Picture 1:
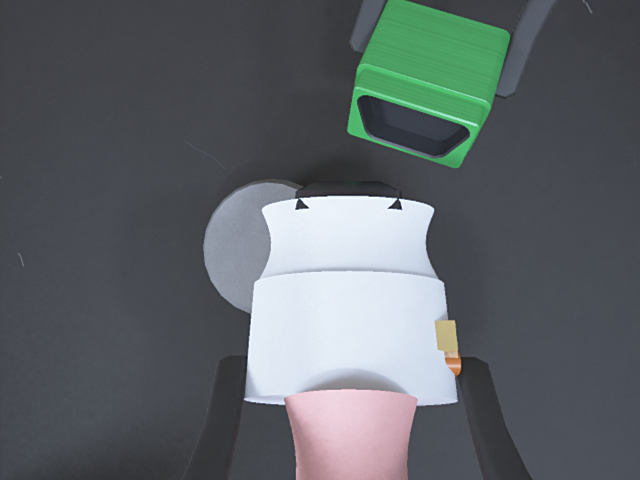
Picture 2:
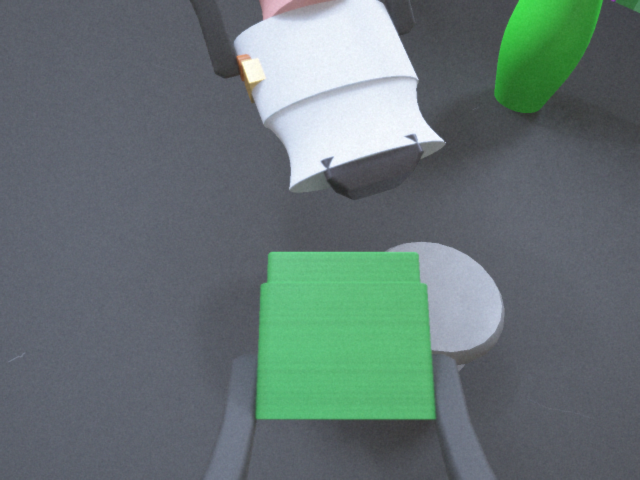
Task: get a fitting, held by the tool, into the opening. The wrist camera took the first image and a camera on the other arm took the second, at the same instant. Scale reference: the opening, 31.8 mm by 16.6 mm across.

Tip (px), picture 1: (347, 189)
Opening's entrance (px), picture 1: (408, 130)
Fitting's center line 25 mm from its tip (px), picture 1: (348, 272)
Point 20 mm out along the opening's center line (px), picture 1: (389, 184)
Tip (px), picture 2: (378, 187)
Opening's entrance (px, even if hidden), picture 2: (341, 262)
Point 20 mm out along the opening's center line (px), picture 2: (341, 189)
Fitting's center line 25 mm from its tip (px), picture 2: (346, 112)
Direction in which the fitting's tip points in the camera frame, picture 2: [0.33, 0.90, -0.29]
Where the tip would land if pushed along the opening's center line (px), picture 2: (381, 267)
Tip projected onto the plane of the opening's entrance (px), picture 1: (371, 129)
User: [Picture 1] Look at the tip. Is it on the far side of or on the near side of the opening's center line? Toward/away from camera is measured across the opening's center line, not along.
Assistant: Far side
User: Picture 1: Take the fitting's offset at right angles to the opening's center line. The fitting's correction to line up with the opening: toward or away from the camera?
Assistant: Toward
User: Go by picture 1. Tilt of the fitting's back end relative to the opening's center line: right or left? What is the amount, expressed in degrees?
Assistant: 19° right
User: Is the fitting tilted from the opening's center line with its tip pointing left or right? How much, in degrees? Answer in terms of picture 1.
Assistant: 19° left
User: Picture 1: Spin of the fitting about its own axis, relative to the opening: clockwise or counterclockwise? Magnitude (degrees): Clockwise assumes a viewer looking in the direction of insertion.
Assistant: 4° counterclockwise
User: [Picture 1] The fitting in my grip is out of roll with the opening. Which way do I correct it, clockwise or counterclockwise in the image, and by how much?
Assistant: Clockwise, by 4°.
